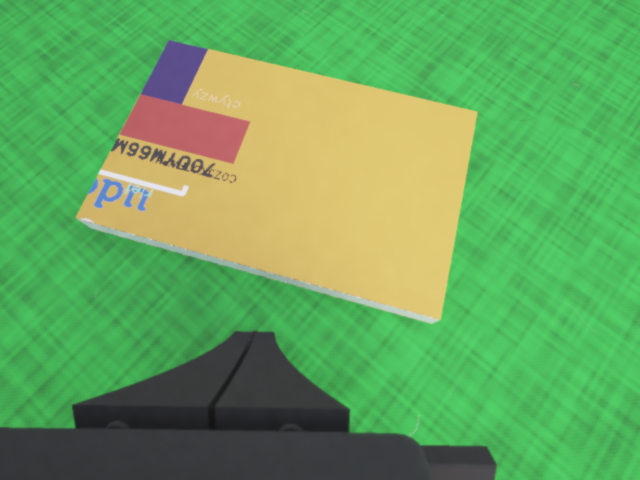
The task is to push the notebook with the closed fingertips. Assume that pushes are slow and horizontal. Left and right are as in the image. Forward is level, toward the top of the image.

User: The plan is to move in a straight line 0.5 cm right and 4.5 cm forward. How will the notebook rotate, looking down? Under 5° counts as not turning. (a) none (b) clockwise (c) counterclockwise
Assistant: a

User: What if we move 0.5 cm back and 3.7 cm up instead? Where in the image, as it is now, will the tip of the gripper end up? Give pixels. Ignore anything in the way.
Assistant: (233, 345)
